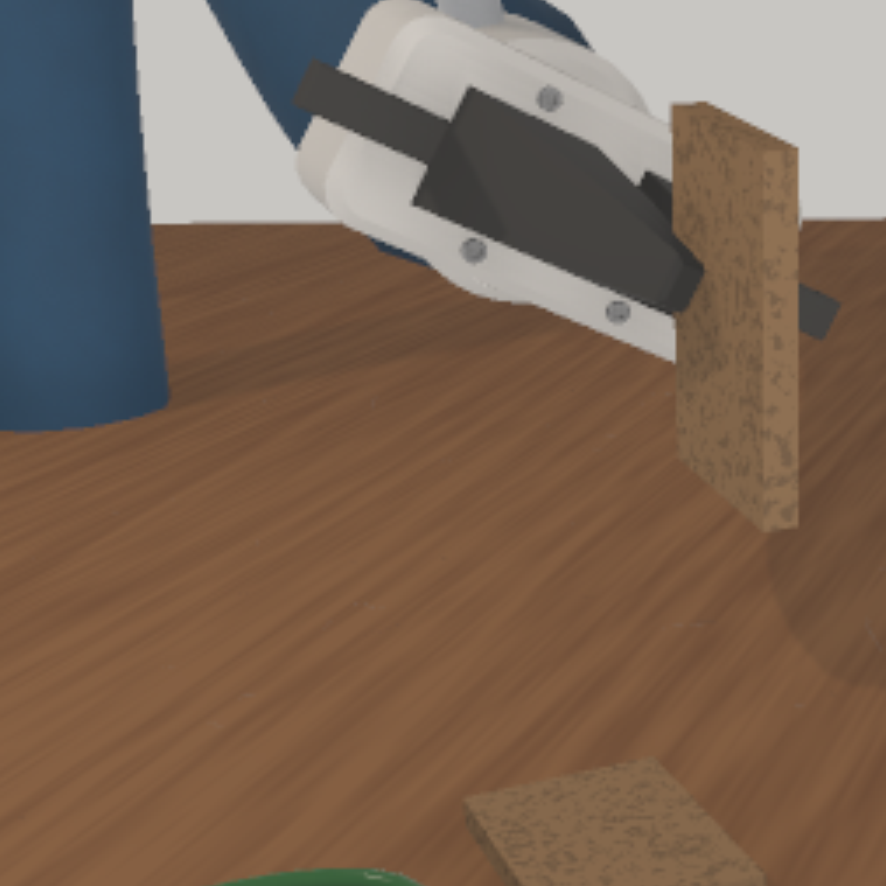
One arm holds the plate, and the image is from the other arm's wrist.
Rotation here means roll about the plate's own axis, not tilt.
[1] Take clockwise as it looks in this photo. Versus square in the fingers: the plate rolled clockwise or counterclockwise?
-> counterclockwise
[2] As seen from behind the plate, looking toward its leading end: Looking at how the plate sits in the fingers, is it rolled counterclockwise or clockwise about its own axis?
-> clockwise
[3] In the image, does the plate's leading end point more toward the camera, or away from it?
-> toward
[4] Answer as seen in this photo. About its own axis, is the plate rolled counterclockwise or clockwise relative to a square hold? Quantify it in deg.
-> counterclockwise, 29°
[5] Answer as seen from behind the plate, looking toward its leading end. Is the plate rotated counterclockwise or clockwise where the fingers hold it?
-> clockwise
